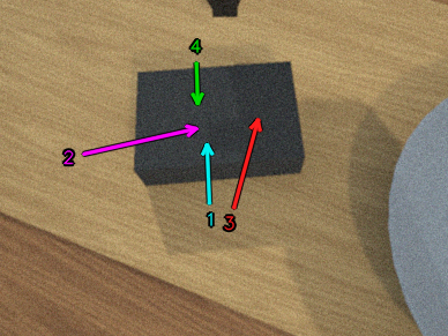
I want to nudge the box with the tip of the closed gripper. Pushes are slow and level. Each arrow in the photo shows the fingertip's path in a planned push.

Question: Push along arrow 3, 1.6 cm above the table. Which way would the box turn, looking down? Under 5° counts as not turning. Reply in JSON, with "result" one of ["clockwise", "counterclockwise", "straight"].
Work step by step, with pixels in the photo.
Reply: The push goes from (234, 207) to (258, 120).
In the photo, it goes mostly up.
The center of mass is at (219, 122).
The push's line passes right of the center of mass.
Pushing up, right of the center of mass, turns it counterclockwise.
Answer: {"result": "counterclockwise"}
